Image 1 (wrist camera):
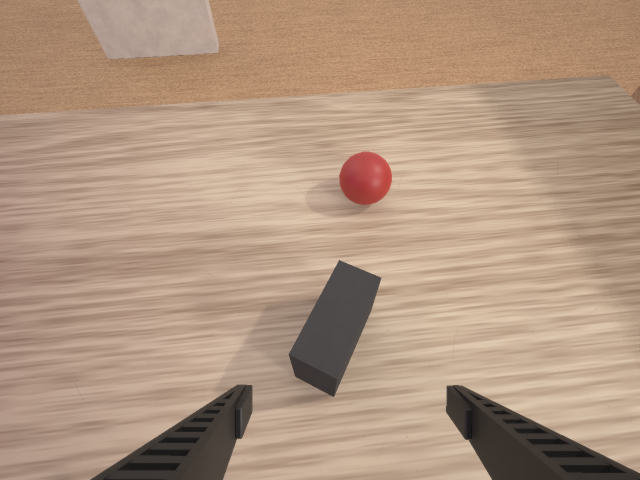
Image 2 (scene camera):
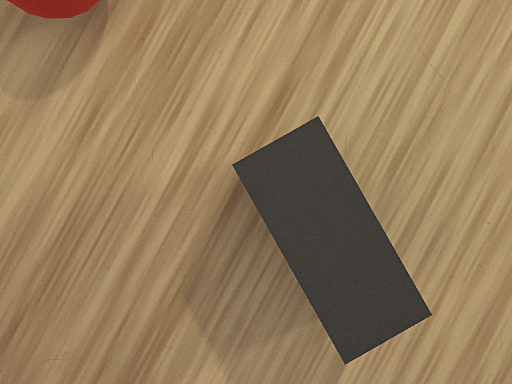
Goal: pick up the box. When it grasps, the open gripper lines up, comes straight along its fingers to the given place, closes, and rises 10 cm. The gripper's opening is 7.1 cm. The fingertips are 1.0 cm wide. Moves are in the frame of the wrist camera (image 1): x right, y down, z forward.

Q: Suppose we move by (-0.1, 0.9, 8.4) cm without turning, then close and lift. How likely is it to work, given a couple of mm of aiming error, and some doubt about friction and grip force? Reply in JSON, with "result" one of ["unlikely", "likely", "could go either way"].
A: {"result": "could go either way"}

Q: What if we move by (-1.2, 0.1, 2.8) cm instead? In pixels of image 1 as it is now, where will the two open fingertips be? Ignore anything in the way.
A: (239, 370) and (396, 370)

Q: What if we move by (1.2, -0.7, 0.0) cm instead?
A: (286, 378) and (479, 379)

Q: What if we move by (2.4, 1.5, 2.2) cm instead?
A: (318, 408) and (482, 408)
